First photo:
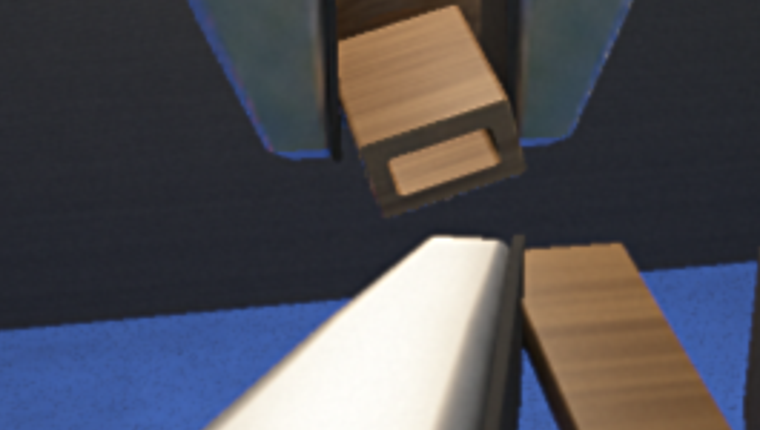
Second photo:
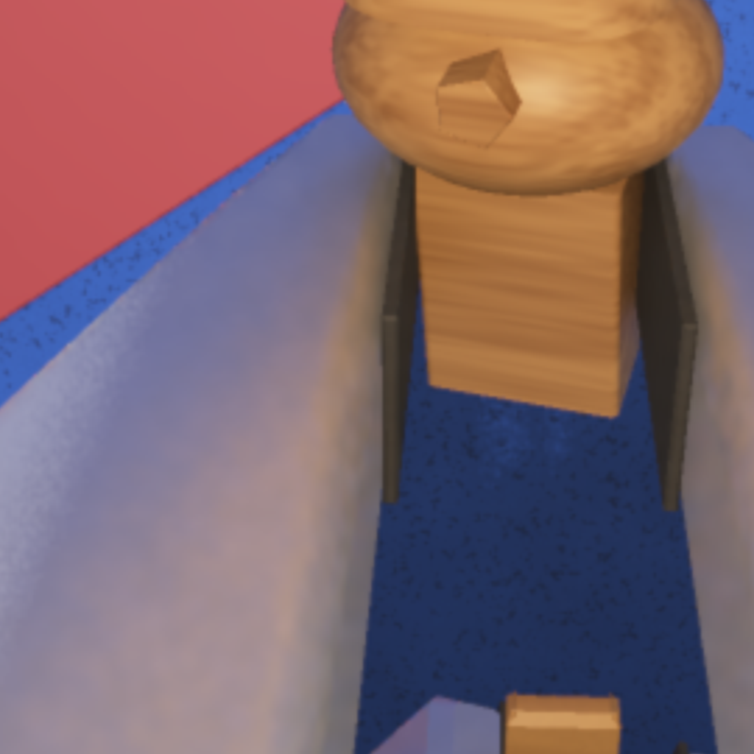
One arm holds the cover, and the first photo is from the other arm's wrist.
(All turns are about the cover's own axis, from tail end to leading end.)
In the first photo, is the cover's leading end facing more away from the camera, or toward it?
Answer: toward
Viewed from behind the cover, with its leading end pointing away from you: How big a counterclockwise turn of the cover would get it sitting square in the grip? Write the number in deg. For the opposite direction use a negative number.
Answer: 15
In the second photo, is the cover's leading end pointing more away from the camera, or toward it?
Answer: away
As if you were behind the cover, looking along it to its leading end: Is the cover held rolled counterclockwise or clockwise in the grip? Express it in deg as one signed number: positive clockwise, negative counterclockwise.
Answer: 15
